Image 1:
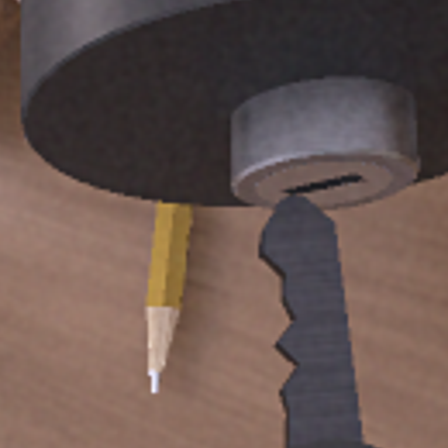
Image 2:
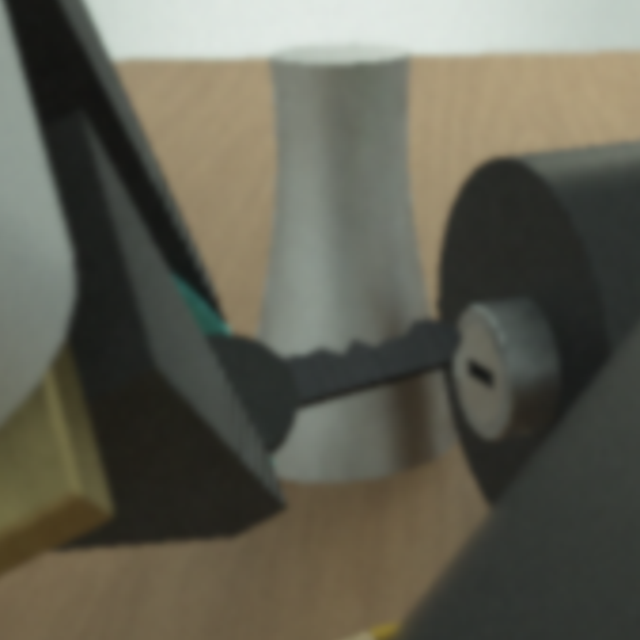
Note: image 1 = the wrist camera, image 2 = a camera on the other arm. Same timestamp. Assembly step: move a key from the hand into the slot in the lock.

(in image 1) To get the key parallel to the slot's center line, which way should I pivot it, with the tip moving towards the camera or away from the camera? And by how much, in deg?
2 degrees away

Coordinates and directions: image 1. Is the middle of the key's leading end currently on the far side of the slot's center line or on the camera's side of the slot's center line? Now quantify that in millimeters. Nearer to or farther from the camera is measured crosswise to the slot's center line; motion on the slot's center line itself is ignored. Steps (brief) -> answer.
Image 1: tip at (291, 199), slot at (323, 184)
Image 2: tip at (458, 336), slot at (480, 373)
Let g be the gap along the axis, d the offset away from image 1's camera, and s the offset to the right in image 1
s ≈ -3.2 mm
In image 1 it looks 1.2 mm out along the axis: 0.95 g + 0.32 d = 1.2
In image 2 it looks -5.5 mm across the axis (down is positive): 0.72 d + 0.69 s = -5.5
Solving: g = 2.8 mm, d = -4.6 mm
Answer: 4.6 mm to the camera's side

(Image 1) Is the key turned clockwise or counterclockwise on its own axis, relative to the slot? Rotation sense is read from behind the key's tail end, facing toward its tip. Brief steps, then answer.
Across its tip, its midline runs from (279, 200) to (302, 198)
Matched to the slot, that would run from (280, 202) to (301, 196)
So it's rolled about 39° clockwise
Answer: Clockwise

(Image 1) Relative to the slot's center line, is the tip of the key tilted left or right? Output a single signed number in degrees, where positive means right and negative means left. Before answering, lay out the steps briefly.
Tip at (291, 199)
20 mm back along its center line: (315, 397)
If it were straight, that would be at (297, 397)
The difference has a component of 18.4 px right
At about 10.55 px/mm, that's 18.4 / 10.55 = 1.7 mm
Its tail end leans asin(1.7 / 20) = 5° that way, so its tip points left
Answer: -5

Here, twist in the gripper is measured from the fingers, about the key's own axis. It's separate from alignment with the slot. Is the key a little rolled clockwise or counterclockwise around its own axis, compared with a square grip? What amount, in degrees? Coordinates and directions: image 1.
0 degrees
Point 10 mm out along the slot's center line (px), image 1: (326, 278)
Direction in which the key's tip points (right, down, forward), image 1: [-0.09, -0.99, 0.12]
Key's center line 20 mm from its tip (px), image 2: (322, 373)
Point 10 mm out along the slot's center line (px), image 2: (413, 386)
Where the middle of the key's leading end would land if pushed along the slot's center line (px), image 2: (477, 332)
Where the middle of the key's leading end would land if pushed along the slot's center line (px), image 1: (290, 172)

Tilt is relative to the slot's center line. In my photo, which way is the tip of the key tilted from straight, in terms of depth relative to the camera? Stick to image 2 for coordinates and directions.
Away from the camera

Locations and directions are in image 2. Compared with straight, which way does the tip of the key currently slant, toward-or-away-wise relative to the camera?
Away from the camera

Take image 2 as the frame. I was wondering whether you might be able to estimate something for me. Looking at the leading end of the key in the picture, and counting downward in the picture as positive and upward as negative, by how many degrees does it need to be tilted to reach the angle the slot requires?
+5°

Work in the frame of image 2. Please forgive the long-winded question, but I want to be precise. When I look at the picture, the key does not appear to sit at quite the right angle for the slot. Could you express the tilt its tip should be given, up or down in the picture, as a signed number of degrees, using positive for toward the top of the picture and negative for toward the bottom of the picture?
-5°
